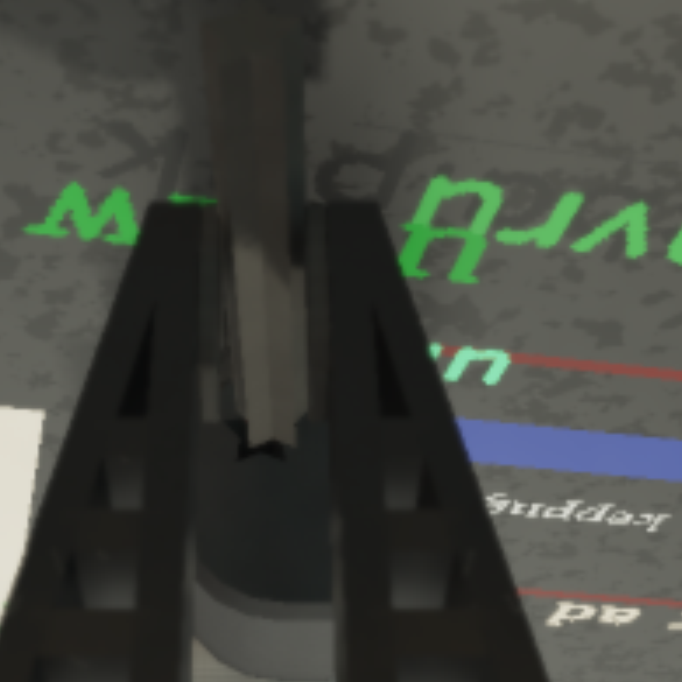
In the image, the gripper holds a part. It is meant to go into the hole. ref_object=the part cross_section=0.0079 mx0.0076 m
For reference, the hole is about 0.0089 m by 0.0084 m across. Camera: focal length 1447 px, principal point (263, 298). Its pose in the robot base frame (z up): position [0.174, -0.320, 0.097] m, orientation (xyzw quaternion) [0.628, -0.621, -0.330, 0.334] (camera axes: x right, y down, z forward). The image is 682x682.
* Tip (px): (272, 420)
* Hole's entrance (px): (260, 432)
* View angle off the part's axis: 30.0 degrees
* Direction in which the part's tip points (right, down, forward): [0.03, 0.57, 0.82]
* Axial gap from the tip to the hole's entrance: 6 mm
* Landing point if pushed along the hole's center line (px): (272, 447)
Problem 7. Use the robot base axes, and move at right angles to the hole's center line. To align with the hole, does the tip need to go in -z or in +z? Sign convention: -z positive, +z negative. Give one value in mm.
2
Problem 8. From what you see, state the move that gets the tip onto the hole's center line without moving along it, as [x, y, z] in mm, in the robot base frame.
[0.0, 1.3, -2.0]
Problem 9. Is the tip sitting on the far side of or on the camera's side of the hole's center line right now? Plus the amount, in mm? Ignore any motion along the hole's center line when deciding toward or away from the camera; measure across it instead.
Camera's side, 2 mm
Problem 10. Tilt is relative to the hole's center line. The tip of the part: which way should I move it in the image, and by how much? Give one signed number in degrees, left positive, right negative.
1.9°
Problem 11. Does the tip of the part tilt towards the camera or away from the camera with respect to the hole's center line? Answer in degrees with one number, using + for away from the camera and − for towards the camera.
-0.8
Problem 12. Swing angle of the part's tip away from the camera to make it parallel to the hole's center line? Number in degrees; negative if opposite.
0.8
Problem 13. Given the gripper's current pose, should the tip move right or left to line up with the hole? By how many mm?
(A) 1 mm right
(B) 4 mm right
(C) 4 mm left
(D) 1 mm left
D
